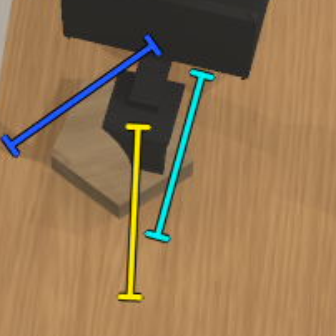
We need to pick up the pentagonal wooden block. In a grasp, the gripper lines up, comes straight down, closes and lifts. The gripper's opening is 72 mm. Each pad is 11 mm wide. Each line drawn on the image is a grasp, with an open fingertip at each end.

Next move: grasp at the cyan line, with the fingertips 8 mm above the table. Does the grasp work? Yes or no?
No
